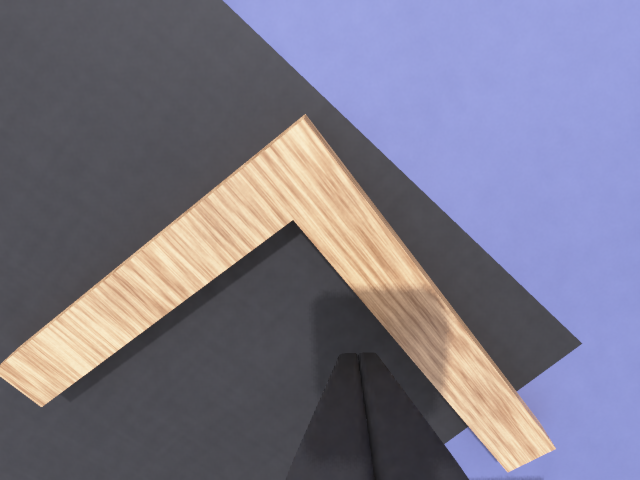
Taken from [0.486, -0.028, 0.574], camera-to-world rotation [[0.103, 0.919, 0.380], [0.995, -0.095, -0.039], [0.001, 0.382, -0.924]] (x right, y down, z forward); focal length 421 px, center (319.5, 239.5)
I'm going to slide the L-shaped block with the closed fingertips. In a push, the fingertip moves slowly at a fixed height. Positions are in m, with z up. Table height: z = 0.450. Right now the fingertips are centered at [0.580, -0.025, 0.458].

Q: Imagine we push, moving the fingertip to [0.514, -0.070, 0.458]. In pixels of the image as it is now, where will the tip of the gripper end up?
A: [182, 186]

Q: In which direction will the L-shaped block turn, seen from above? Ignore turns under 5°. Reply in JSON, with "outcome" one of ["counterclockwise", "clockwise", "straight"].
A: {"outcome": "straight"}

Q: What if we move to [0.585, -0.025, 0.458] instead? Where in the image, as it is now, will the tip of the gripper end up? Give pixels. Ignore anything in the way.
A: [358, 375]

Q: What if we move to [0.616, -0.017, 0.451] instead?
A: [381, 426]

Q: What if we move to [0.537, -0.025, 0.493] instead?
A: [357, 309]
